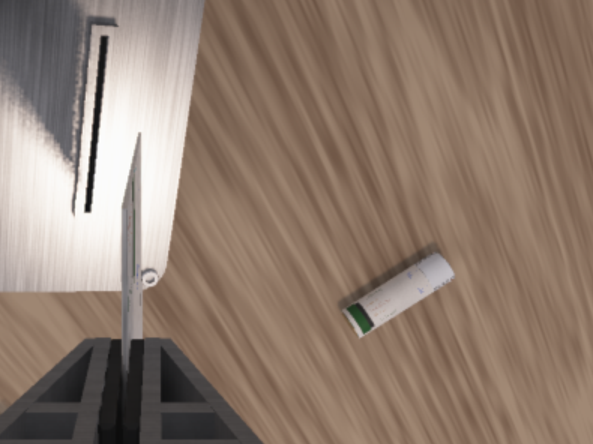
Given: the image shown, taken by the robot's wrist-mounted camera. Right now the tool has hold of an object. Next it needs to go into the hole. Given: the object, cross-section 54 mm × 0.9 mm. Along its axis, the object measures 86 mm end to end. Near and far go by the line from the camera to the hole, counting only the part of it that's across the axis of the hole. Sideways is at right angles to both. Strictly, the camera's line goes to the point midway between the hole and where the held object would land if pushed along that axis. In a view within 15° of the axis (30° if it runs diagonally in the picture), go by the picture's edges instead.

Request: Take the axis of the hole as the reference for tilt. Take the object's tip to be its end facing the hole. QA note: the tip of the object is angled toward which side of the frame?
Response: Right
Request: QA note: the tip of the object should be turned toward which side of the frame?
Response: Left
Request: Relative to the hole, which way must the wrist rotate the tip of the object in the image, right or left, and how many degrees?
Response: Left, 7 degrees
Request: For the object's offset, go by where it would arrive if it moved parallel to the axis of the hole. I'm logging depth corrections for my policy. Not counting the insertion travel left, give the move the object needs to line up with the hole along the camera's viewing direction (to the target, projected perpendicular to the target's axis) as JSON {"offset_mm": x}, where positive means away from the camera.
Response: {"offset_mm": -15.1}
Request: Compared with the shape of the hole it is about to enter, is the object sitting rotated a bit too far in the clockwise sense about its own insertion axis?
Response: No
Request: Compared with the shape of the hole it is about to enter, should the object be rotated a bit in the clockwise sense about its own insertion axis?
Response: Yes
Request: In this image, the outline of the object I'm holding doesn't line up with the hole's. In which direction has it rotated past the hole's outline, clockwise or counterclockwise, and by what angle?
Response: Counterclockwise, 6°.
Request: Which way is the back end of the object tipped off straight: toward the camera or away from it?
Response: The back end is tipped toward the camera.
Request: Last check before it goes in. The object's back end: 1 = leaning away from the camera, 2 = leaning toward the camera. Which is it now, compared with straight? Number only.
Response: 2
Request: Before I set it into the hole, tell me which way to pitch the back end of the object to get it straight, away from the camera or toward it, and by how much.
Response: Away from the camera by 16°
